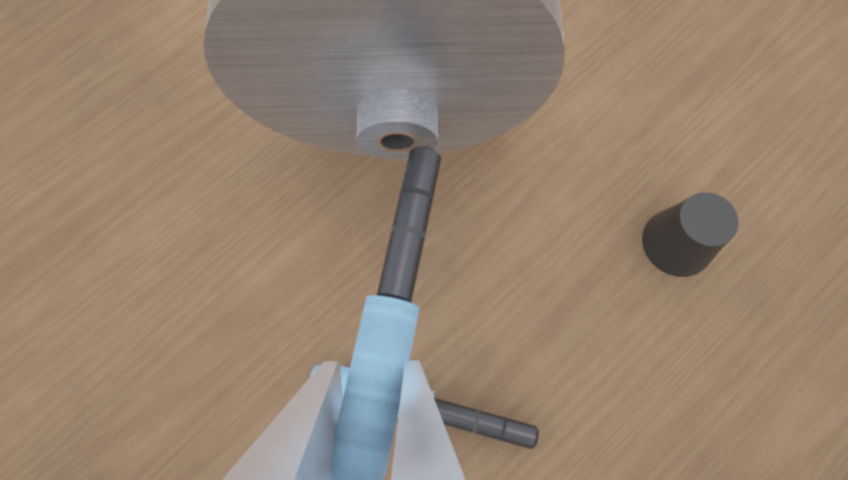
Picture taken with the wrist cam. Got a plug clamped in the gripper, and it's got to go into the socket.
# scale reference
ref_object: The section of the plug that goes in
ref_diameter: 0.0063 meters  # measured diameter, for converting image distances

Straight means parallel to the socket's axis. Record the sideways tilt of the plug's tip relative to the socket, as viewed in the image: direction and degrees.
Right, 11.9°
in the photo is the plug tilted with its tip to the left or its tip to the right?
right
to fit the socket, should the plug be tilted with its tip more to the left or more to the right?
left
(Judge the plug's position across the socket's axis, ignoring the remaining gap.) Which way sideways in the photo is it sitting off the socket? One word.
right
